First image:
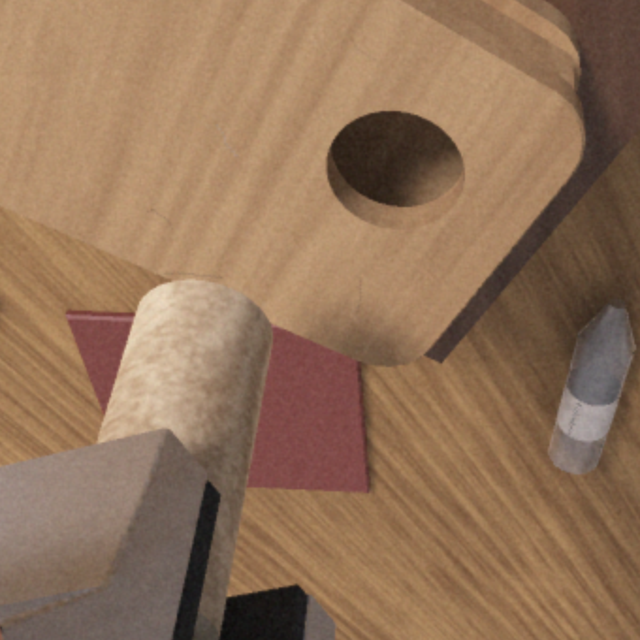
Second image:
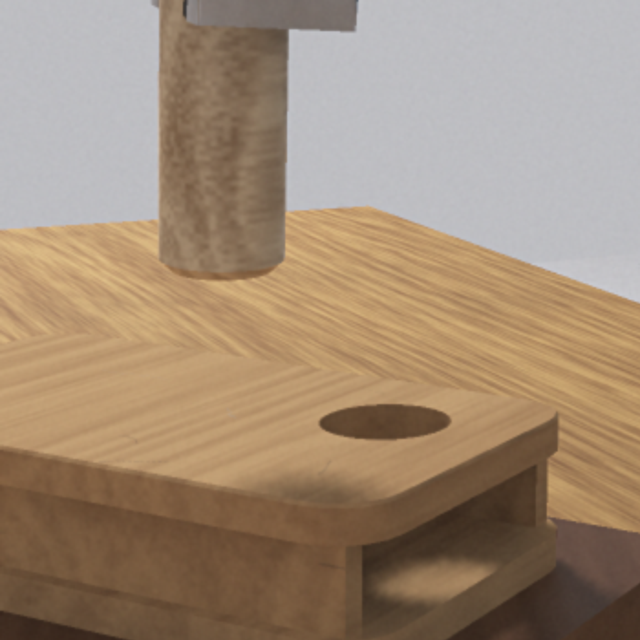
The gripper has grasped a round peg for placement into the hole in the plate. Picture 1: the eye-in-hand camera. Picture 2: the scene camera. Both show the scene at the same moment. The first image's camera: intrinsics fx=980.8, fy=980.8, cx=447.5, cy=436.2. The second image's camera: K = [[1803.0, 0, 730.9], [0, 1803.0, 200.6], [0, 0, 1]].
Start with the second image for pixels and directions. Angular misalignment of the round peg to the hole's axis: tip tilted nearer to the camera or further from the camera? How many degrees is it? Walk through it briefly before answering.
If it were straight, the round peg would be seen about 79° from end-on
It's seen about 76° from end-on
Its tail end leans 79 - 76 = 3° nearer to the camera, so its tip points further from the camera
So: Further, 3 degrees
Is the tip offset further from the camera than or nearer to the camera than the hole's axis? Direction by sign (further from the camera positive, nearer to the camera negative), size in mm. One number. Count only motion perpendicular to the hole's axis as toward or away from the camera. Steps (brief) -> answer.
The second image: tip at (221, 268), hole at (385, 421)
The first image: tip at (207, 320), hole at (395, 173)
Let g be the gap along the axis, d the offset away from the second image's camera, and s the offset to the right in the second image
s ≈ -19.1 mm
In the second image it looks 18.2 mm out along the axis: 0.96 g + 0.27 d + 0.01 s = 18.2
In the first image it looks 18.2 mm out along the axis: 0.57 g - 0.79 d - 0.22 s = 18.2
Solving: g = 20.1 mm, d = -3.2 mm
So: -3.2
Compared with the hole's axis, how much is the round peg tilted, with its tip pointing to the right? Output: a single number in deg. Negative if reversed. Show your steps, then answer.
Tip at (221, 268)
20 mm back along its center line: (223, 99)
If it were straight, that would be at (220, 98)
The difference has a component of 3.8 px to the right
At about 8.99 px/mm, that's 3.8 / 8.99 = 0.4 mm
Its tail end leans asin(0.4 / 20) = 1° that way, so its tip points to the left
So: -1
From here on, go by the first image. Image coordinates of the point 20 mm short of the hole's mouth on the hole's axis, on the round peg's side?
(378, 288)
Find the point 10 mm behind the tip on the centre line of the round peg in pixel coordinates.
(190, 391)
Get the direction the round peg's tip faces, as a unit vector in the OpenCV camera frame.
[0.02, -0.79, 0.61]
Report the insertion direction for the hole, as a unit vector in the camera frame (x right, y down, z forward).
[0.05, -0.76, 0.65]
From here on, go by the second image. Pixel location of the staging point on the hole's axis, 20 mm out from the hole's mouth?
(386, 261)
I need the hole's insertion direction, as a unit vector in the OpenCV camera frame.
[-0.03, 0.99, 0.15]
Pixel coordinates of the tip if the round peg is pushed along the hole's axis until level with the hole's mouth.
(223, 433)
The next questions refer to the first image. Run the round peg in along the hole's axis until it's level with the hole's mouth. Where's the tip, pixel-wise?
(242, 206)
